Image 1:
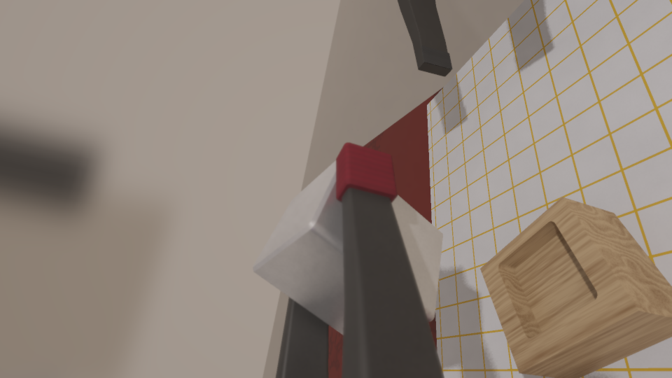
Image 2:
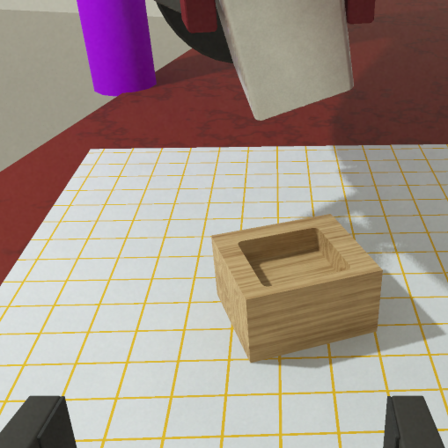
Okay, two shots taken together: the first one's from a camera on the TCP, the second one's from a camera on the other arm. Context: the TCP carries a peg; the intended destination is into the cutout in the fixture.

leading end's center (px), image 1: [401, 289]
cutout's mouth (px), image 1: [540, 278]
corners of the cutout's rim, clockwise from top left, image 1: [496, 265], [552, 218], [600, 297], [527, 340]
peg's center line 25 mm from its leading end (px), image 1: [355, 253]
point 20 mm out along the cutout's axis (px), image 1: [506, 271]
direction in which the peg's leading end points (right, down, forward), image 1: [0.75, 0.62, 0.23]
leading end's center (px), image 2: [292, 76]
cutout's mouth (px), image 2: [292, 254]
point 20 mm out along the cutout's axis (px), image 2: [292, 215]
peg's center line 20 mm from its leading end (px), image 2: [282, 31]
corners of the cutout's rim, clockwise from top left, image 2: [236, 242], [317, 227], [352, 268], [263, 287]
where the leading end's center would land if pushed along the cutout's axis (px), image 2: [293, 236]
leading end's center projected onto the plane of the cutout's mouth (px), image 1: [545, 316]
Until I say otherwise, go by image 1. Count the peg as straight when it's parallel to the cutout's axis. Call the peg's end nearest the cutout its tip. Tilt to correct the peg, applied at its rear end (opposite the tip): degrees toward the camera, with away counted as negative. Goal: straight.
-3°
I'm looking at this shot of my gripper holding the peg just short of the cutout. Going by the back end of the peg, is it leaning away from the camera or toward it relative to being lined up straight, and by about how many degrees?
Toward the camera, 3°
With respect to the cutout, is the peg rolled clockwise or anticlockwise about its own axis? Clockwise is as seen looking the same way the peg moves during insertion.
clockwise
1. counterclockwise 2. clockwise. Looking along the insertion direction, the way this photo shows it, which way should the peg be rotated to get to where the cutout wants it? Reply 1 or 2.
1
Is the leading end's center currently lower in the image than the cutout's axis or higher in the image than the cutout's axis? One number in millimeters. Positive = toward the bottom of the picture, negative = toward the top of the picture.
16.4
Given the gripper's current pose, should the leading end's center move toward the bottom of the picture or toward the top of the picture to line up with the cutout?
up
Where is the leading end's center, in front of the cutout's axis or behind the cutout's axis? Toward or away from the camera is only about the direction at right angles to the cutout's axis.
in front
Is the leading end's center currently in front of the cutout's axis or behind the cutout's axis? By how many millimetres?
4.7 mm in front
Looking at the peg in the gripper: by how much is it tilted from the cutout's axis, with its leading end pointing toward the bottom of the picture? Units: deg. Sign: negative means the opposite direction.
24
